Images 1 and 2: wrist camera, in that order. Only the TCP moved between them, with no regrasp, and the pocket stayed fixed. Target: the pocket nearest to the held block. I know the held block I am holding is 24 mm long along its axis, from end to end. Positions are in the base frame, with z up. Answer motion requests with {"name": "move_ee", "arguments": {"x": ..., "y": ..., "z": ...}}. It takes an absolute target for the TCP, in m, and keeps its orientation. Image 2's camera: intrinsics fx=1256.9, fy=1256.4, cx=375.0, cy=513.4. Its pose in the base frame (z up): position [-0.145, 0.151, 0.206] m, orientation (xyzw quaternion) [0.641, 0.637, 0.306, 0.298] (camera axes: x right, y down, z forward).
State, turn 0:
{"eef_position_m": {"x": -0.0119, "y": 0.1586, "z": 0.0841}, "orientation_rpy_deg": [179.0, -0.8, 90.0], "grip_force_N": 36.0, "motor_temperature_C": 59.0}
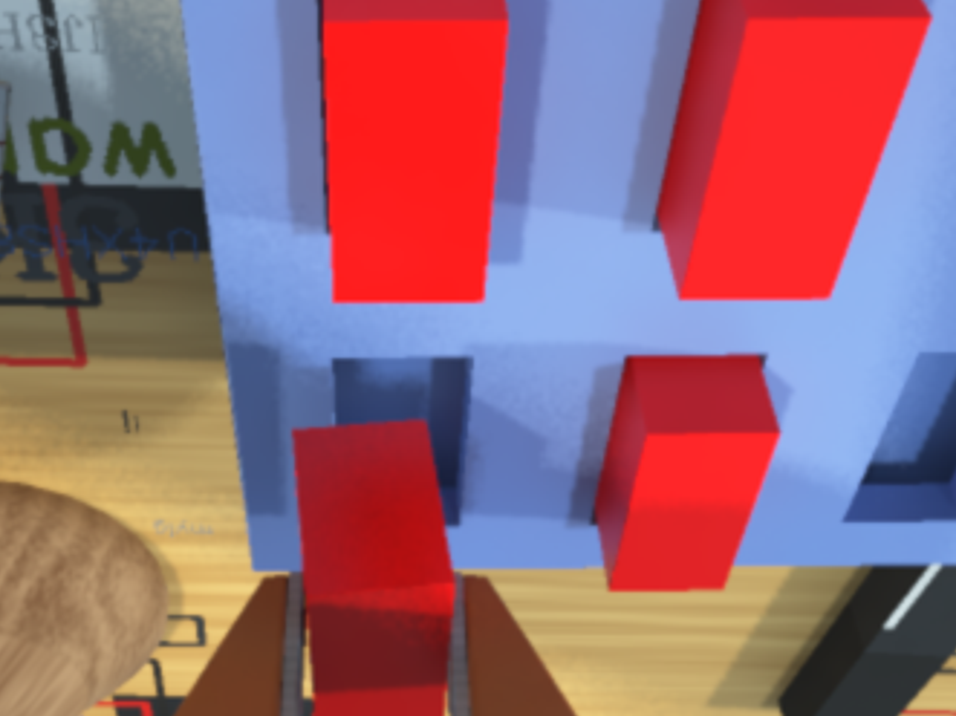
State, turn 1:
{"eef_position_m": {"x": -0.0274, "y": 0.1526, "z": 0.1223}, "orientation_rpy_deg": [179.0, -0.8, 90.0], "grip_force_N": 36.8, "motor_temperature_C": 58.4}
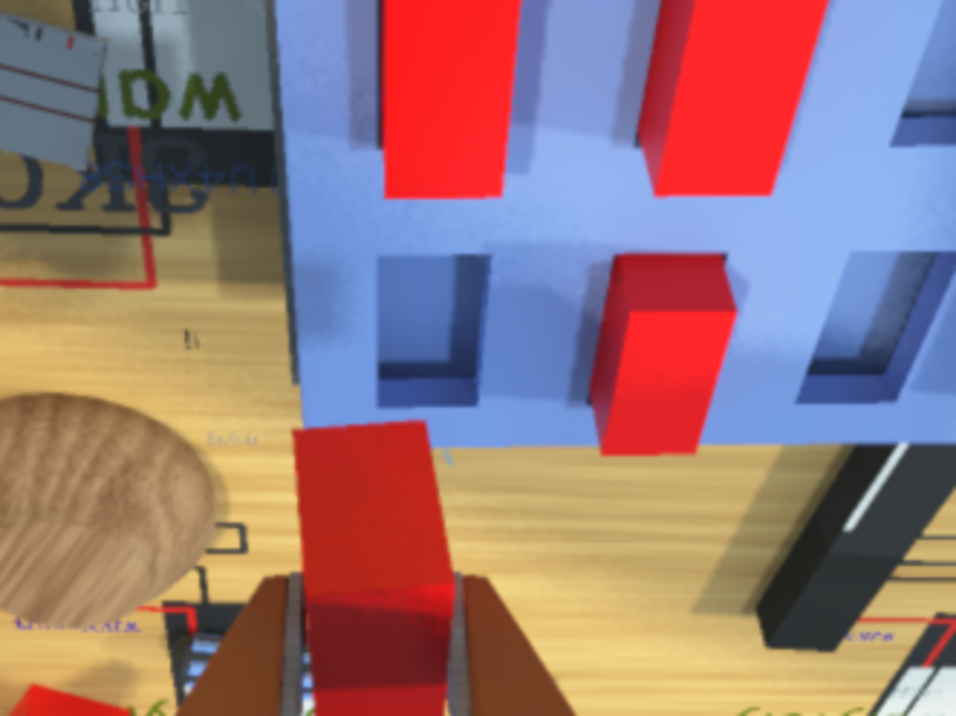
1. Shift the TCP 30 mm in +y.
{"name": "move_ee", "arguments": {"x": -0.0274, "y": 0.1826, "z": 0.1223}}
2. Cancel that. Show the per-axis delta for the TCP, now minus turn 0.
{"x": -0.0155, "y": -0.0060, "z": 0.0382}
